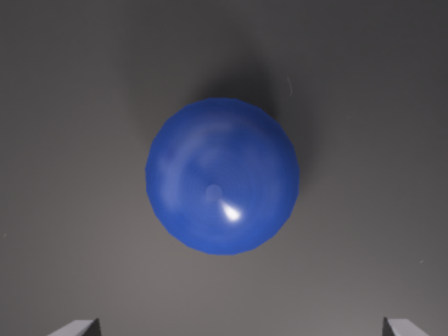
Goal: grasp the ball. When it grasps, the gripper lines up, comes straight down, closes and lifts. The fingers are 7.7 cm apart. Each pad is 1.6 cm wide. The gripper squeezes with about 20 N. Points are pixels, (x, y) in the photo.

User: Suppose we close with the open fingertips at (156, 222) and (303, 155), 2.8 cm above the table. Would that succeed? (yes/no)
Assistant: yes
